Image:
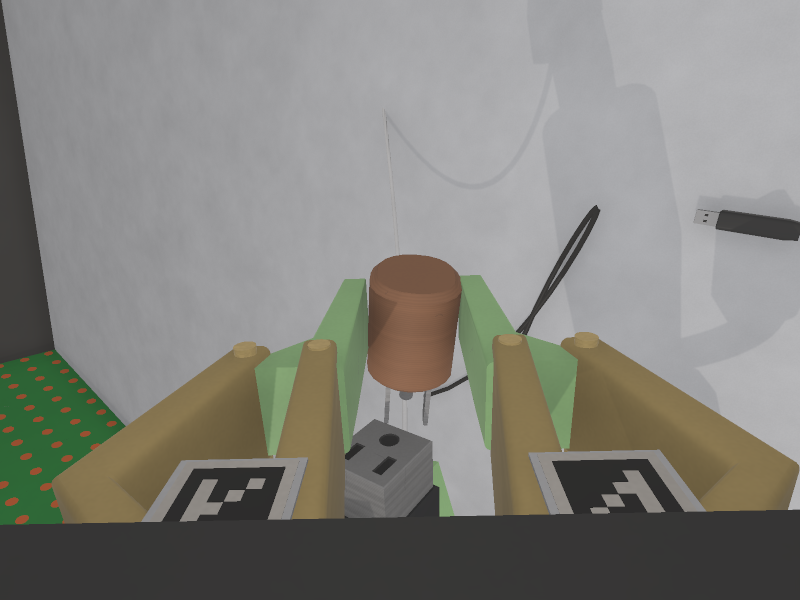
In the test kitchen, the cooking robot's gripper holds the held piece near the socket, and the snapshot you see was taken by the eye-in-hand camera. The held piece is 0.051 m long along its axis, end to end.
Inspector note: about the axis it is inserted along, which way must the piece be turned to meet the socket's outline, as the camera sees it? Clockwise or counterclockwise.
clockwise

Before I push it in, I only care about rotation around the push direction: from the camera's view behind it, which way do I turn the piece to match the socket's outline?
Clockwise

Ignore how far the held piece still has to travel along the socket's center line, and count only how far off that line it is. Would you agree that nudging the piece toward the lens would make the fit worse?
No

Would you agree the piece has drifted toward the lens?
No

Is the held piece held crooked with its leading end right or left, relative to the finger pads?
Left

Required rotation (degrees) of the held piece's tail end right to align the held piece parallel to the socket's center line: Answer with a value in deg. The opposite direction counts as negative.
-4.9

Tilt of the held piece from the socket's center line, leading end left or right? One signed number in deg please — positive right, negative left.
-4.9

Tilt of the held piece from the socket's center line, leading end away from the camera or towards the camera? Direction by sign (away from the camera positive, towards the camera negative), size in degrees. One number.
8.8

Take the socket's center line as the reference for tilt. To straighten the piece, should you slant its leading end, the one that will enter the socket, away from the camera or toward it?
toward

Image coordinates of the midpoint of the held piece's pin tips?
(405, 408)

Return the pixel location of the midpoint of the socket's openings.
(378, 449)

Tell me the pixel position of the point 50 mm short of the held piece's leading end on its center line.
(416, 276)

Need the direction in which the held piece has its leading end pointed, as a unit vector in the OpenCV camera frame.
[-0.05, 0.87, 0.48]

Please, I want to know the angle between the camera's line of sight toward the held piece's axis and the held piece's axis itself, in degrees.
49.0°

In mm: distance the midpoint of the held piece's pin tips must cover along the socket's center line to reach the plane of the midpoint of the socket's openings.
6 mm

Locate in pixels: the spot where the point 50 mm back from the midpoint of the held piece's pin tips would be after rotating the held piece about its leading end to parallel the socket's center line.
(400, 266)

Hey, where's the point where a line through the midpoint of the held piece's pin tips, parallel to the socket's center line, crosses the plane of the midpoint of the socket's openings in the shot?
(406, 423)
